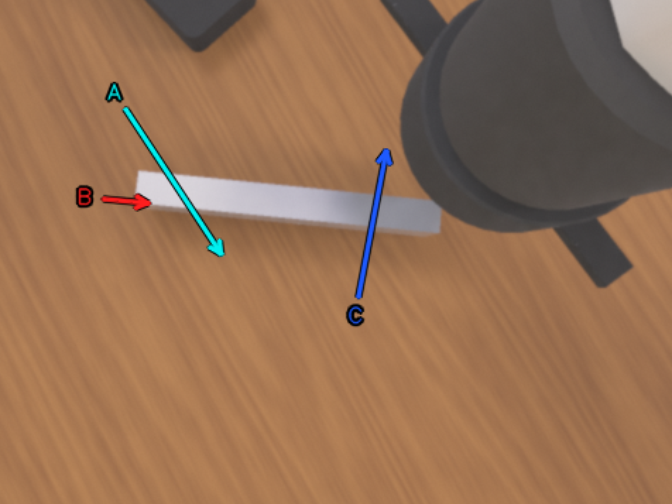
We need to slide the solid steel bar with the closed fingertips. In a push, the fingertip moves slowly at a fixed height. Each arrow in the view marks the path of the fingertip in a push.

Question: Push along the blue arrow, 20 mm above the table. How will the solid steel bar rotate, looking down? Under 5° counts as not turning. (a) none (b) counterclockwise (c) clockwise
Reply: b
